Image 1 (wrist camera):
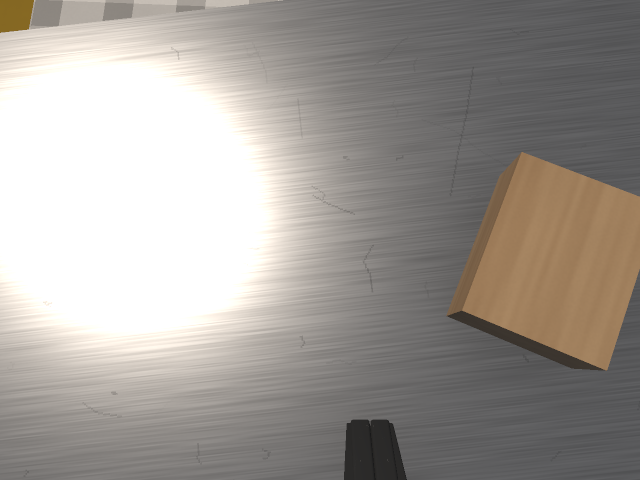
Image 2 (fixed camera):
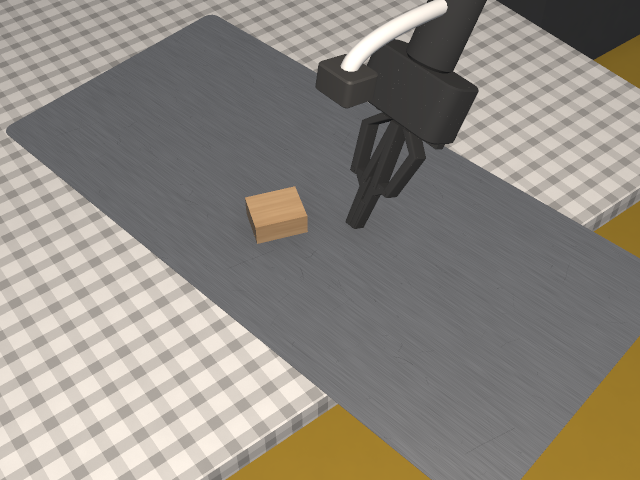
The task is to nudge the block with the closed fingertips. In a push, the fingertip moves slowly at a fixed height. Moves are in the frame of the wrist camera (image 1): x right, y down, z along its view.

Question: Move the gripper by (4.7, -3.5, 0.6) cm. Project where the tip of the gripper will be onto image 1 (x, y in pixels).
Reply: (520, 322)

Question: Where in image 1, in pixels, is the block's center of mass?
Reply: (547, 263)

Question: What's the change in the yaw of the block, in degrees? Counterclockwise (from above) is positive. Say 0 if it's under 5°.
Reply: 10

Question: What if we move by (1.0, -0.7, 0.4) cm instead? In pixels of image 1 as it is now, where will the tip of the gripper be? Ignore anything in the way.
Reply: (400, 414)
